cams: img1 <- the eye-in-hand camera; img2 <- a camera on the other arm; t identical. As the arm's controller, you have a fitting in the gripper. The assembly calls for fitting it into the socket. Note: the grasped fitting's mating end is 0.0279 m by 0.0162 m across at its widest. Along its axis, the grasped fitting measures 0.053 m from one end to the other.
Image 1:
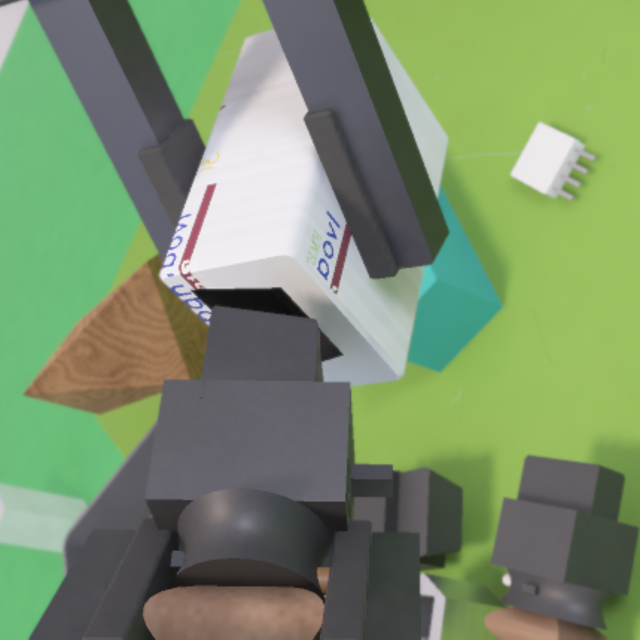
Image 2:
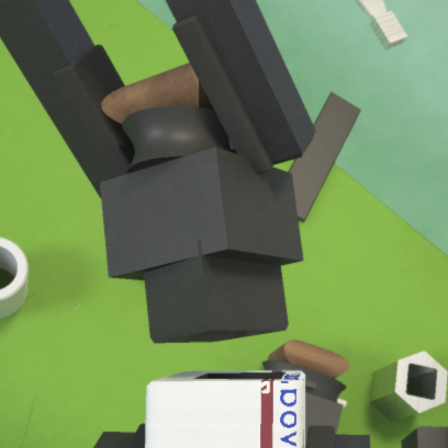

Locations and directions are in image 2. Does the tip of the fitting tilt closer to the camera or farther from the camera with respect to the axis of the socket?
closer

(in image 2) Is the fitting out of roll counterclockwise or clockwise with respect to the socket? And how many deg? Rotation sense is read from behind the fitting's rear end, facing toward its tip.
28° clockwise
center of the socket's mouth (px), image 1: x=274, y=328
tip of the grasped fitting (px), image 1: x=272, y=351
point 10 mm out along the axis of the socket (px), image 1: x=260, y=378
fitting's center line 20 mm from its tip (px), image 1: x=262, y=462
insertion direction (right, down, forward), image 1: [0.16, -0.80, 0.58]
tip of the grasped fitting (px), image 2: x=218, y=336
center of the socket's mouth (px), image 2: x=242, y=375
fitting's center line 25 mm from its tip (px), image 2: x=203, y=213
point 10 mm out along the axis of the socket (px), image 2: x=242, y=325
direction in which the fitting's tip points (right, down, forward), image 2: [0.14, 0.97, -0.17]
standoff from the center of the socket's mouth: 7.8 mm
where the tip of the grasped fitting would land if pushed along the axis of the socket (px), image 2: x=217, y=376
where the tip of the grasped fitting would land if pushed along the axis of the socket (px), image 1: x=283, y=312
